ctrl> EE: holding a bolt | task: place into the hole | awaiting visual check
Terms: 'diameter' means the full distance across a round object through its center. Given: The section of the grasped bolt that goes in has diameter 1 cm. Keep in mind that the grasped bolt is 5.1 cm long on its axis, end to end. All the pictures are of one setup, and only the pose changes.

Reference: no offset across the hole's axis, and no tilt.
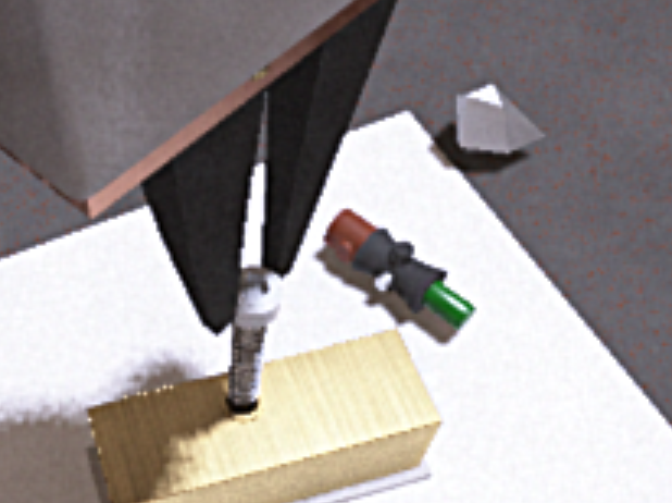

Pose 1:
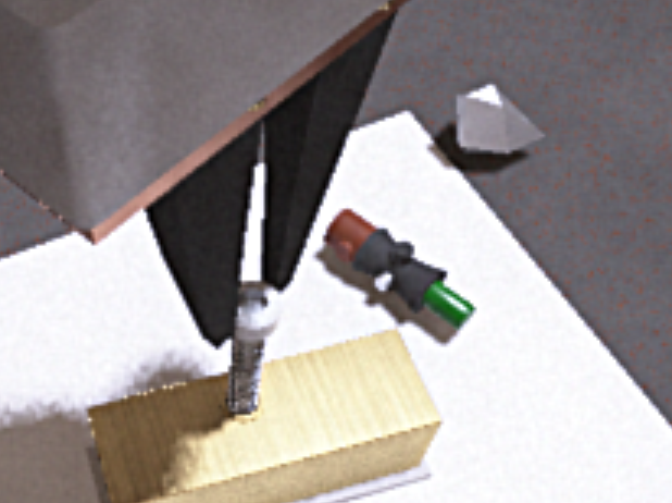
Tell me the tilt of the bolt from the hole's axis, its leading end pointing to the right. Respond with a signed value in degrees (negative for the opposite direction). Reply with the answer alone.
-0.4
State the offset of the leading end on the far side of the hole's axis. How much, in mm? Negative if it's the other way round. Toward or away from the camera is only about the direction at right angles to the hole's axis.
-0.2
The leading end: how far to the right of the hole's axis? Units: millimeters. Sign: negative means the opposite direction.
-0.1
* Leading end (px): x=242, y=401
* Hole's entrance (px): x=242, y=400
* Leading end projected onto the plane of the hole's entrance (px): x=242, y=401

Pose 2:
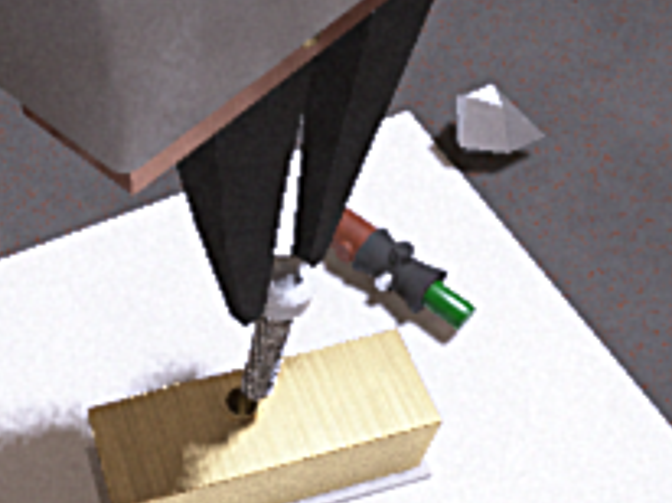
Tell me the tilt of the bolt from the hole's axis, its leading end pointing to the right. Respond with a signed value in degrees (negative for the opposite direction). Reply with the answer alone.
-4.3
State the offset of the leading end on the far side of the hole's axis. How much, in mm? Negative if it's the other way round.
-3.0
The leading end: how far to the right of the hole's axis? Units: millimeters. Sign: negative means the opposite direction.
3.9
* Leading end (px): x=256, y=386
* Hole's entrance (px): x=242, y=400
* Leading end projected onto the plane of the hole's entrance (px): x=254, y=410

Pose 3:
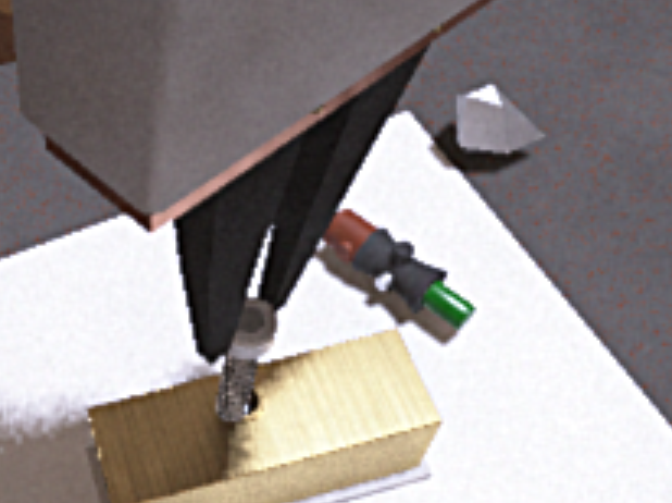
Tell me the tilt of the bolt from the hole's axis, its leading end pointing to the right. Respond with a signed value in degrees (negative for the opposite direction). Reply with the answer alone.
-3.4
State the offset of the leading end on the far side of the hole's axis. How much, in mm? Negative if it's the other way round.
-3.7
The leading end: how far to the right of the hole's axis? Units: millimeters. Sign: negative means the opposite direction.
-3.3
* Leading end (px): x=231, y=408
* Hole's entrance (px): x=242, y=400
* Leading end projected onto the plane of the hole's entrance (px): x=231, y=410
